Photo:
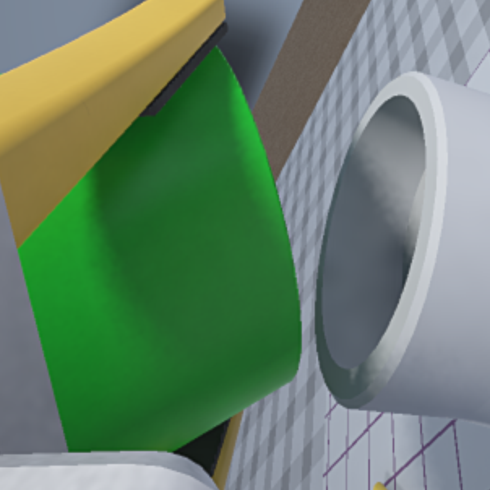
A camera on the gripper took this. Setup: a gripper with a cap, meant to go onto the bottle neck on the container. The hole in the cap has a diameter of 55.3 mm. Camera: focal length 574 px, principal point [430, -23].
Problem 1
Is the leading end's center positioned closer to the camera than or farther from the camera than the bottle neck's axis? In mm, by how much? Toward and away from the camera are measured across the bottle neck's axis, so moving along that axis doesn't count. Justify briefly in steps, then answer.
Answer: Leading end at [232, 197], bottle neck at [368, 218]
Gap along the axis ≈ 22.2 mm
Pushed straight on, it lands at [350, 221]
Its miss has a component of 16.7 px farther from the camera
Scale that way ≈ 1.79 px/mm
Offset = 16.7 / 1.79 = 9.3 mm
Final answer: farther, 9.3 mm
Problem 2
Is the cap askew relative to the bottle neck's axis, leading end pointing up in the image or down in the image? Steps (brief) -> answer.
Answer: Leading end at [232, 197]
30 mm back along its center line: [26, 276]
If it were straight, that would be at [43, 158]
The difference has a component of 120.8 px down in the image
At about 7.62 px/mm, that's 120.8 / 7.62 = 15.9 mm
Its tail end leans asin(15.9 / 30) = 32° that way, so its leading end points up in the image
Final answer: up
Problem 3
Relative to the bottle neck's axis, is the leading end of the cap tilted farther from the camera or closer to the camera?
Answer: farther
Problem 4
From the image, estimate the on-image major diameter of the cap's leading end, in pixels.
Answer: 361 px
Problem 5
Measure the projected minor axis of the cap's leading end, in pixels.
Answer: 74 px
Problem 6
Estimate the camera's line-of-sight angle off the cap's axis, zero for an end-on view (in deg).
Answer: 79 deg
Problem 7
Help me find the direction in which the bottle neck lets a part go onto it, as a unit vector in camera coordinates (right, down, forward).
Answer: [0.89, 0.33, 0.33]
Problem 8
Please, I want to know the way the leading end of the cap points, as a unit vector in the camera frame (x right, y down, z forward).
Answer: [0.81, -0.17, 0.56]
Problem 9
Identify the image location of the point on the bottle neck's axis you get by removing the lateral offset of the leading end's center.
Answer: [242, 191]
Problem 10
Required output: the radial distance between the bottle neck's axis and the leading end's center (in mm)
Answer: 9.4 mm
